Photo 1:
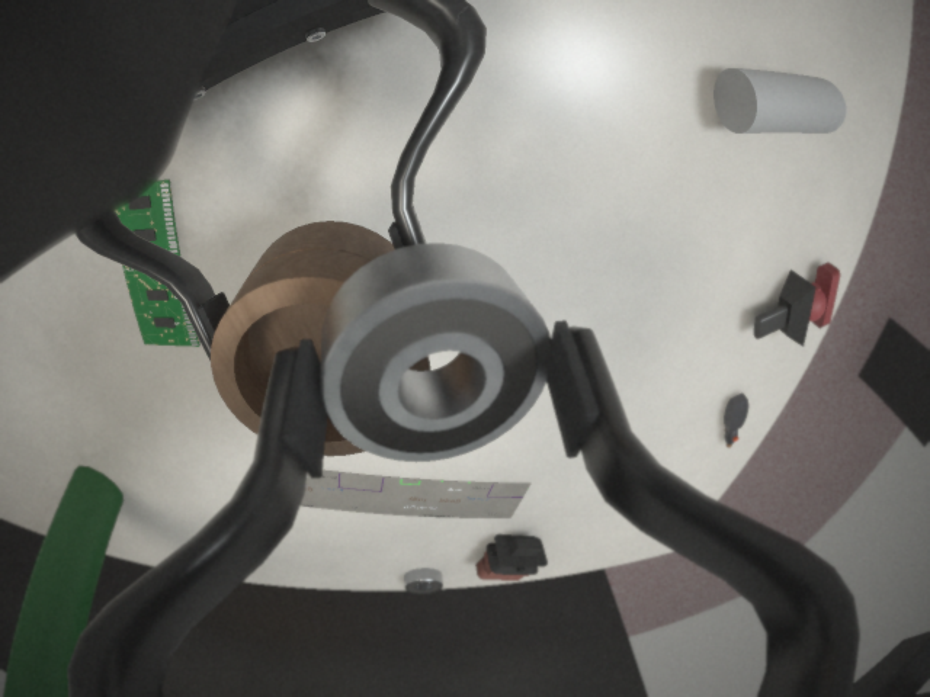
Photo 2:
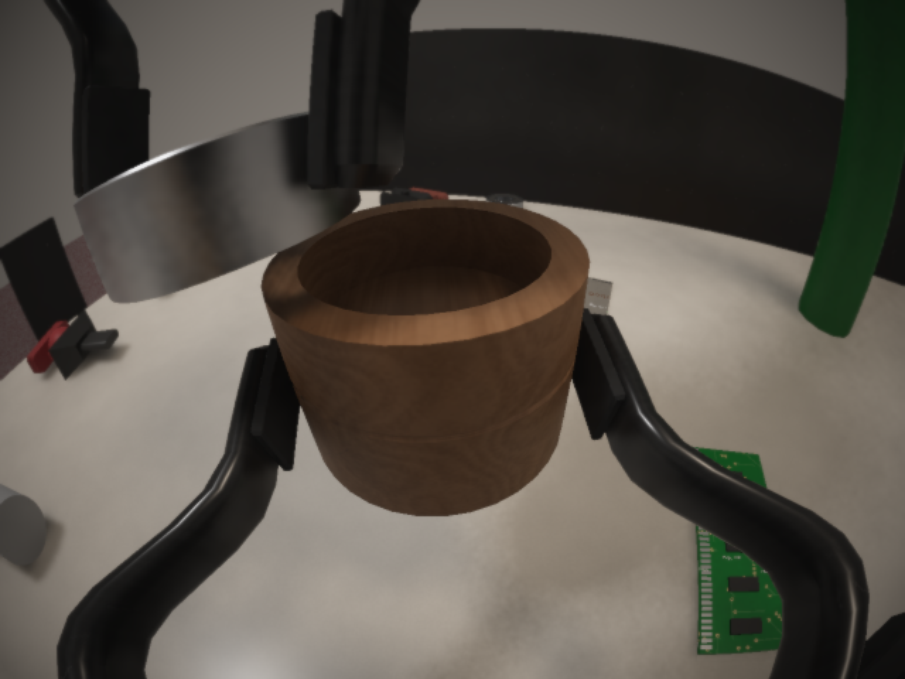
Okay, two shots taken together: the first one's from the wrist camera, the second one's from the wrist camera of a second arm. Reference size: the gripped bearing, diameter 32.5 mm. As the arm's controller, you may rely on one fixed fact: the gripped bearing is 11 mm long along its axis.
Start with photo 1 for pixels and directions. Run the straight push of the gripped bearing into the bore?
No. Swing the gripped bearing's back end 6.5 degrees to the left, pivoting on its leading end. Move the gripped bearing 18.1 mm to the left and 14.7 mm away from the viewer. Then slide it straight in.
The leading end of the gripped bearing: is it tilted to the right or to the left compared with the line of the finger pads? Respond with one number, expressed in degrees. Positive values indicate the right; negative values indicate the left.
-9.6
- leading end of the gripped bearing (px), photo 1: (426, 340)
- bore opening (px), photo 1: (318, 381)
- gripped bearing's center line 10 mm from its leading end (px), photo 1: (441, 382)
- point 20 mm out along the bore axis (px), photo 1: (304, 465)
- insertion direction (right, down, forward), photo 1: [-0.16, -0.55, 0.82]
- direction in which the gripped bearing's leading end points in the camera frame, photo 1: [-0.26, -0.57, 0.78]
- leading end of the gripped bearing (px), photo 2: (230, 235)
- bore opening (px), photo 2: (423, 246)
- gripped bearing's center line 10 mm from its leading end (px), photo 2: (207, 155)
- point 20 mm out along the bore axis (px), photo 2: (411, 89)
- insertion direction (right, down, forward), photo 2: [0.04, 0.82, 0.57]
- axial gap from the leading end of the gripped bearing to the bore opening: 6.6 mm
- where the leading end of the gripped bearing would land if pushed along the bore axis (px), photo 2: (244, 284)
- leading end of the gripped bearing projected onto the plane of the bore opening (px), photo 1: (423, 318)
